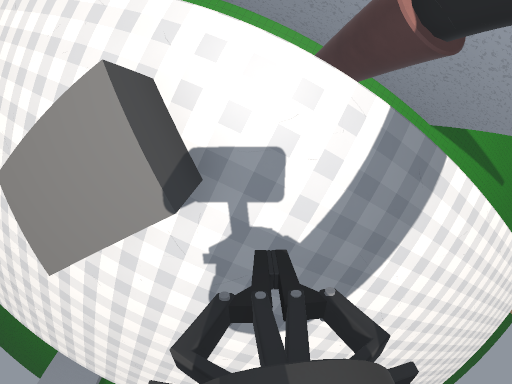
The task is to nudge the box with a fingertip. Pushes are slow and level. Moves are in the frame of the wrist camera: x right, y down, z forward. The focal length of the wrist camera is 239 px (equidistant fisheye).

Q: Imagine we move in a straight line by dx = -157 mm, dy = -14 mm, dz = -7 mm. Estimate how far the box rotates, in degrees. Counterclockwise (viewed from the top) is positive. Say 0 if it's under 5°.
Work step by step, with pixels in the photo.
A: The push goes from (270, 257) to (53, 225).
In the photo, it goes mostly left.
The center of mass is at (89, 176). Projected to the push's height, it's at (66, 186).
The push's line passes below the center of mass.
Pushing left, below the center of mass, turns it clockwise.
Answer: -21
